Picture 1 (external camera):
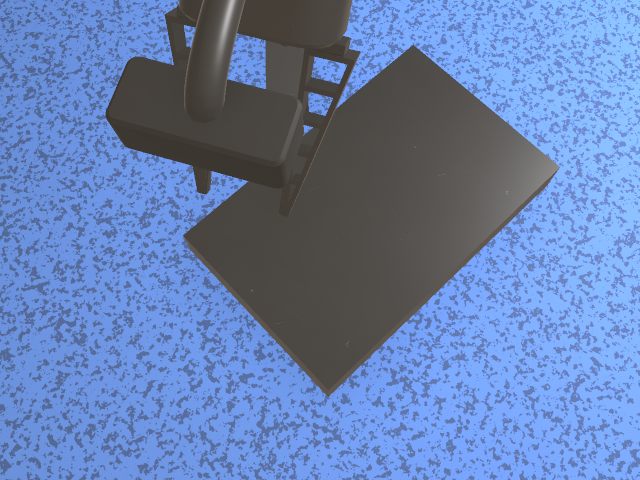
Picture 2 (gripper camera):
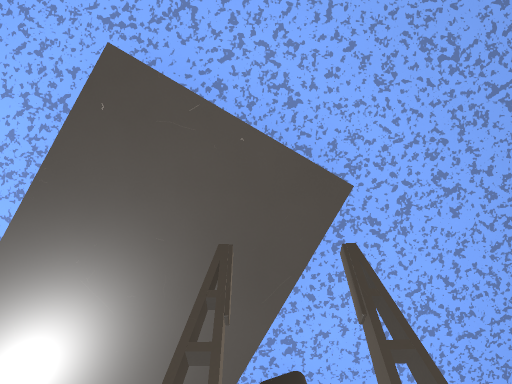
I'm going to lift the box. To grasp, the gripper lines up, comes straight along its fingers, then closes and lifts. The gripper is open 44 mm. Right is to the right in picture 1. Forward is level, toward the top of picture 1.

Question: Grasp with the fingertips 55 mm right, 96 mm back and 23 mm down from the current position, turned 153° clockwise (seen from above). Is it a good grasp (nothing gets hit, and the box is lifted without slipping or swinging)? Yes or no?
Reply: No
